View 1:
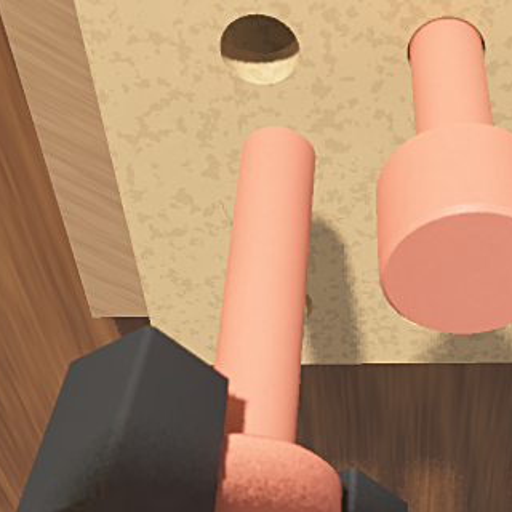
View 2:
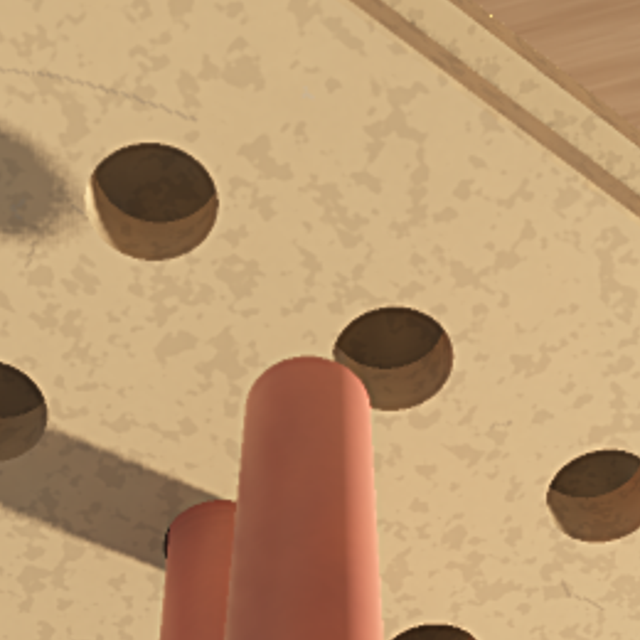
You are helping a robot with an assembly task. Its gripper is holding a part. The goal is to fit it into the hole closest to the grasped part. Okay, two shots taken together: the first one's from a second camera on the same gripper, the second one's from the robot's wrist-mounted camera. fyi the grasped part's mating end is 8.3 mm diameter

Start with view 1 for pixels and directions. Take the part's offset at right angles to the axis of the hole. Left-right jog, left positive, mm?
2.8 mm
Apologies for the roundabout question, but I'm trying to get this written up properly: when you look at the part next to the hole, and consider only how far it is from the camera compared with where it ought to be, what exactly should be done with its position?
Move it closer to the camera
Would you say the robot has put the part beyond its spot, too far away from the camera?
Yes
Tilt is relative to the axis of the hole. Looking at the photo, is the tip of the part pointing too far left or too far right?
It's pointing too far right.
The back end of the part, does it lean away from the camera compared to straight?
Yes
